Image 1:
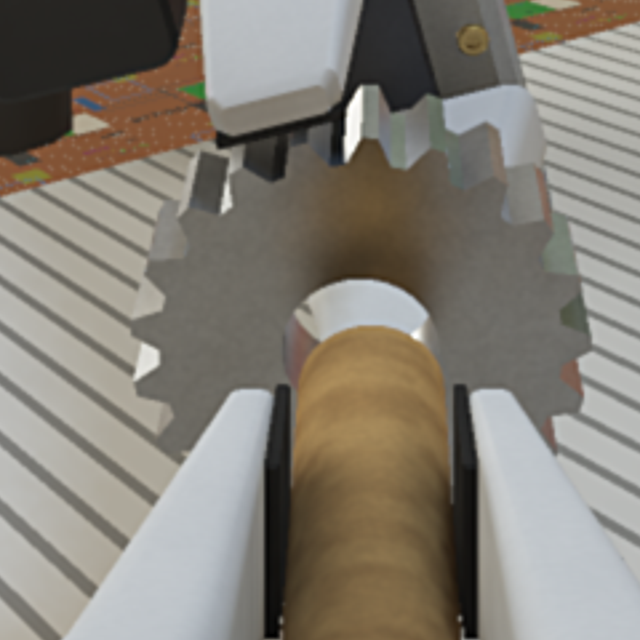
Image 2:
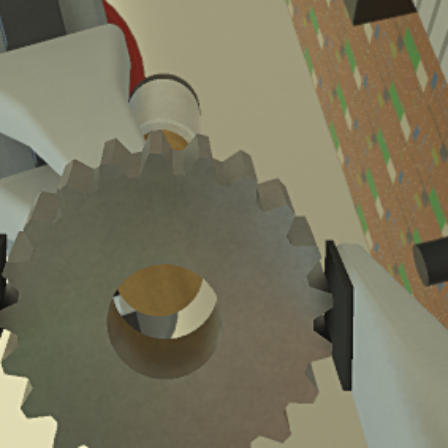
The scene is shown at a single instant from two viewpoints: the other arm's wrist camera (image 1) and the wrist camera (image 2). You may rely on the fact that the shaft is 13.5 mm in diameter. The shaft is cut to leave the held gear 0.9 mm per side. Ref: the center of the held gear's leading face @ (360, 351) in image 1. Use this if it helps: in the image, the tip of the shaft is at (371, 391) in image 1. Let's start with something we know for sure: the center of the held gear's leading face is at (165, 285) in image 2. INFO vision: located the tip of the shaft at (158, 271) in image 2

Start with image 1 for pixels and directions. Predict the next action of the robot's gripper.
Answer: Move the held gear 1 mm to the right and 1 mm toward the viewer. Then push it straight on.
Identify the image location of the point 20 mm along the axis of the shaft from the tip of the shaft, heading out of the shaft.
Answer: (371, 279)
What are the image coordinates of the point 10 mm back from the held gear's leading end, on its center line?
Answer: (361, 297)
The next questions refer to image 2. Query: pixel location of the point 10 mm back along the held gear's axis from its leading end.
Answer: (164, 315)
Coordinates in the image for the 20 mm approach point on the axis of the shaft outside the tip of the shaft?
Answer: (157, 328)
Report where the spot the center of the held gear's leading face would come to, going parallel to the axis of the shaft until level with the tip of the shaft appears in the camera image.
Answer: (165, 263)
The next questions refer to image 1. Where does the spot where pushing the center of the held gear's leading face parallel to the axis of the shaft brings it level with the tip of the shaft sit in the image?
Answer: (360, 403)
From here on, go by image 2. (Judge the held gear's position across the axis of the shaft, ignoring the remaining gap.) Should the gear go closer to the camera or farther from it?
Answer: Farther
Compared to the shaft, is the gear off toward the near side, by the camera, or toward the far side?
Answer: Toward the near side, 1 mm.
